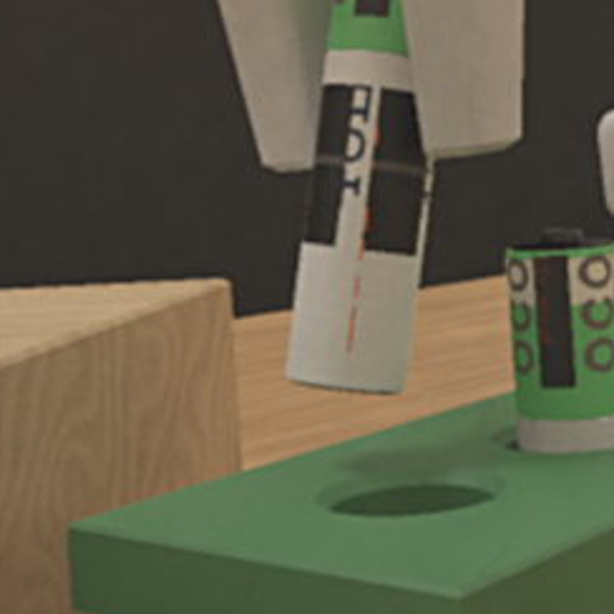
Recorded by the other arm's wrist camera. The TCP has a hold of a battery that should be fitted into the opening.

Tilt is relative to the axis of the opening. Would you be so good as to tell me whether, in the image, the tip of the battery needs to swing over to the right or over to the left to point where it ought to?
It needs to swing 11.0° over to the right.

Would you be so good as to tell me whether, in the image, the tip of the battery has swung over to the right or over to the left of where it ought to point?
It has swung 11.0° over to the left.

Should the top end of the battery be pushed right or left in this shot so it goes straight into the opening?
Left.

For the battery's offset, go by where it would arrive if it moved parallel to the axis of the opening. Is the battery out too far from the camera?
Yes

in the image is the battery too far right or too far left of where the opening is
too far left

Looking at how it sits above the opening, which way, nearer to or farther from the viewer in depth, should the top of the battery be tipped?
Toward the viewer

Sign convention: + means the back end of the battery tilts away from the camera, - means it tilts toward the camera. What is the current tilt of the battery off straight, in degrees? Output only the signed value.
+4.2
